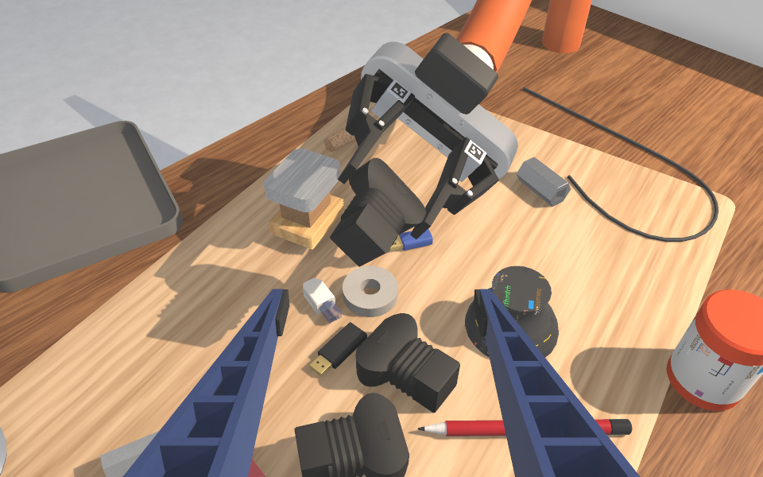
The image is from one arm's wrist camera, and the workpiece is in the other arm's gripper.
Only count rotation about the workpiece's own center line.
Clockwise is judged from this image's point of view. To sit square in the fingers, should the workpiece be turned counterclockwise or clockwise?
Counterclockwise
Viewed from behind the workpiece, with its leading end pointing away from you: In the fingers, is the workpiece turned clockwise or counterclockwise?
Counterclockwise
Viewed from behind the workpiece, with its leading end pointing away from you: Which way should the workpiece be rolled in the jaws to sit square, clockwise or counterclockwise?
Clockwise
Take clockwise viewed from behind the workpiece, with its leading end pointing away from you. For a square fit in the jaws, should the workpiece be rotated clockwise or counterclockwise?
Clockwise
